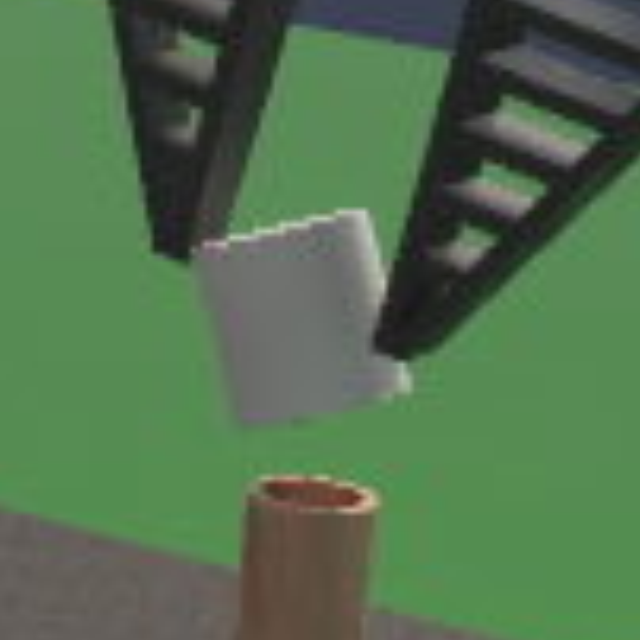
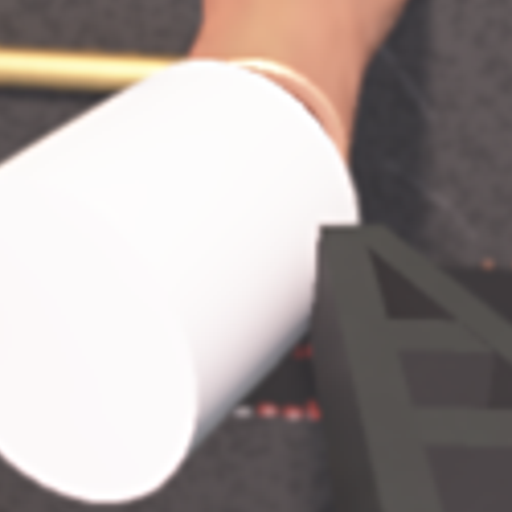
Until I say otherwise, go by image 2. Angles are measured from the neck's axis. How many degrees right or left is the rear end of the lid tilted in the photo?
21.2° left.

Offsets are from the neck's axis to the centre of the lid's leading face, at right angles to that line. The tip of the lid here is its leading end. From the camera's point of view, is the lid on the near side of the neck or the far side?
The near side.

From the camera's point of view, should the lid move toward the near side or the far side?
Toward the far side.
